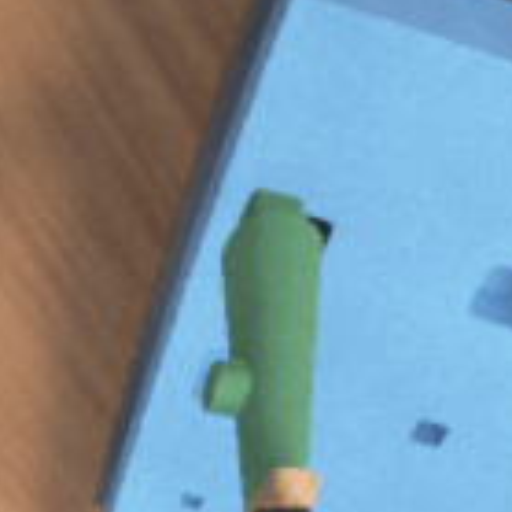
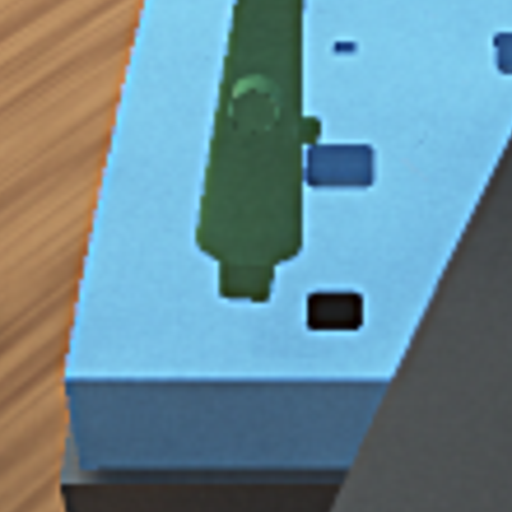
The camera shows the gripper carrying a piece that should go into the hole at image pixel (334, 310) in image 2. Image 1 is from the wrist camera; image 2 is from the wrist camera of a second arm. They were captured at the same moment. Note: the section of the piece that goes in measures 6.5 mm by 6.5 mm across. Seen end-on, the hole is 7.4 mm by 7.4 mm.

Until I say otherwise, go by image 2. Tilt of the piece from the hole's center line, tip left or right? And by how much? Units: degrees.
Left, 5 deg
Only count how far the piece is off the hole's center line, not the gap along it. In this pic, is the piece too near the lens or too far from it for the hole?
Too near
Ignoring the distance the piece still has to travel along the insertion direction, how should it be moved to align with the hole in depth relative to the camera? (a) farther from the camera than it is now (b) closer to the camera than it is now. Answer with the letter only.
a
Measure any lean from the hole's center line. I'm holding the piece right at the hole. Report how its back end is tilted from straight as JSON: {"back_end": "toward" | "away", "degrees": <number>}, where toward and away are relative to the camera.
{"back_end": "away", "degrees": 6}
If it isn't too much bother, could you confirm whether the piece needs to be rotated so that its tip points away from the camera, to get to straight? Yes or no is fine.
Yes
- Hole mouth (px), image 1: (300, 235)
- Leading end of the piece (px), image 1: (271, 210)
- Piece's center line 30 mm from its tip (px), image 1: (273, 413)
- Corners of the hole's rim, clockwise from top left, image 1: (282, 207), (336, 223), (318, 262), (265, 248)
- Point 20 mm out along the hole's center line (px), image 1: (289, 340)
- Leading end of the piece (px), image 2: (246, 285)
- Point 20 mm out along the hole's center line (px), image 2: (336, 190)
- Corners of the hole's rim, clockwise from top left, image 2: (307, 291), (362, 291), (362, 331), (305, 330)
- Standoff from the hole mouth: 10.3 mm
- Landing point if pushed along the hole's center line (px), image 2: (249, 346)
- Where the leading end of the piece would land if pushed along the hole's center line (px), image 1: (278, 160)
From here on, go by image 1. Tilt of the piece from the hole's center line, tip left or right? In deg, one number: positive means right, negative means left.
-6
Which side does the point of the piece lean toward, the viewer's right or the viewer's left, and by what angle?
The viewer's left, 6°
